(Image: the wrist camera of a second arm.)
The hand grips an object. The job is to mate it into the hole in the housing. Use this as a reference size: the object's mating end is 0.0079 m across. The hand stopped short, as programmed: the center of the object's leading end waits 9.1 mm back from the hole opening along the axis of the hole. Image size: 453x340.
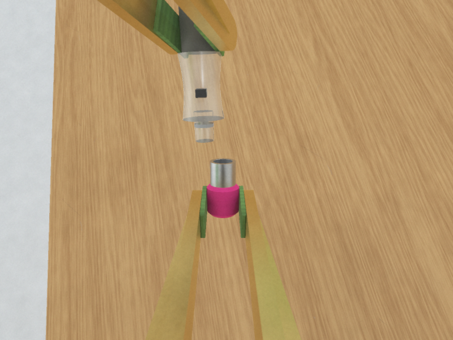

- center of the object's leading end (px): (204, 140)
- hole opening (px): (222, 161)
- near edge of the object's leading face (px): (204, 142)
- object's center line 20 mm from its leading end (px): (202, 91)
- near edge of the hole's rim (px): (223, 163)
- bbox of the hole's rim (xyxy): [213, 158, 232, 163]
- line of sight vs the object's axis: 78 degrees
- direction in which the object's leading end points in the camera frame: [0.03, 0.95, 0.31]
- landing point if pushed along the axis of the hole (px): (205, 161)
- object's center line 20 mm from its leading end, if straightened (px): (203, 91)
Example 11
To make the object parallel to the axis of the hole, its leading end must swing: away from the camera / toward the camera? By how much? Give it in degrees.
3 degrees toward
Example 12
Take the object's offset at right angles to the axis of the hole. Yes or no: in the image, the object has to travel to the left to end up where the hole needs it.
No
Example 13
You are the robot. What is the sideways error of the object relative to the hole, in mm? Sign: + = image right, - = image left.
-8 mm
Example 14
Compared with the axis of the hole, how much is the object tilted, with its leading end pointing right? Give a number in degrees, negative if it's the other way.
+2
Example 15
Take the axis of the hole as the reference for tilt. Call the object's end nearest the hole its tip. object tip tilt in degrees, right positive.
2
